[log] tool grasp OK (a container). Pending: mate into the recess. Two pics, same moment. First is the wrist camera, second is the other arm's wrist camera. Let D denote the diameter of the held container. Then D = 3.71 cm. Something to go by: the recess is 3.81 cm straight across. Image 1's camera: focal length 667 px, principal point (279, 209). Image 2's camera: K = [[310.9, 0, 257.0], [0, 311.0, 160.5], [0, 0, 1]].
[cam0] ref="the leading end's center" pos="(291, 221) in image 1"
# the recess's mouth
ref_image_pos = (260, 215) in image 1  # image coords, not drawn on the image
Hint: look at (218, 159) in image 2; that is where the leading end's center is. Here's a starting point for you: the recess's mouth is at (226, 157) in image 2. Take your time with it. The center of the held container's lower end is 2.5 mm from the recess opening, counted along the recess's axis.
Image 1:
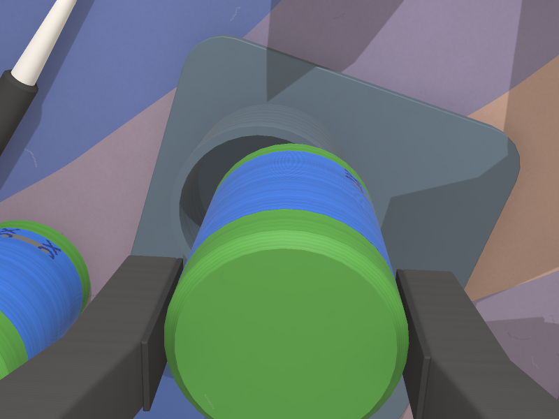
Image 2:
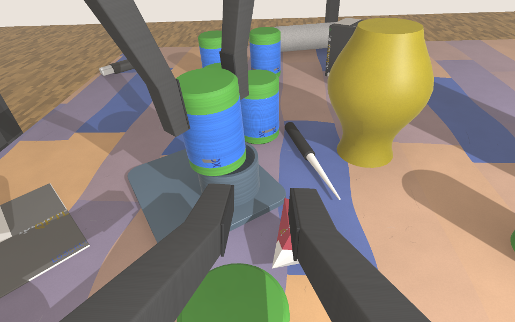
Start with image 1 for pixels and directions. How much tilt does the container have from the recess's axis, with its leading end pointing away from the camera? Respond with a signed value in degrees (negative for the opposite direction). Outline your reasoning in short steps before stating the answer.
If it were straight, the container would be seen about 21° from end-on
It's seen about 20° from end-on
Its tail end leans 21 - 20 = 1° closer to the camera, so its leading end points farther from the camera
Final answer: 1
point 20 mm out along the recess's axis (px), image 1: (250, 249)
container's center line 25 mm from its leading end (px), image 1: (289, 266)
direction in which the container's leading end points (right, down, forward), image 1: [0.03, -0.33, 0.94]
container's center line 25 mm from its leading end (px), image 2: (212, 127)
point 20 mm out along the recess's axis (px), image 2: (223, 131)
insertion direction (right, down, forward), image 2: [0.04, 0.80, 0.60]
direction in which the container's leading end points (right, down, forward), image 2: [0.07, 0.77, 0.63]
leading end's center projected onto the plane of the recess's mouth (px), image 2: (218, 162)
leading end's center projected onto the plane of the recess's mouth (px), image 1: (292, 217)
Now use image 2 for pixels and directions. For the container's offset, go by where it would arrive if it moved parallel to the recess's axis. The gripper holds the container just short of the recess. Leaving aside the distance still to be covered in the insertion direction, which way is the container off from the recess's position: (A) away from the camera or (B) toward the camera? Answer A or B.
B
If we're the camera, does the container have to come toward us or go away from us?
away from us
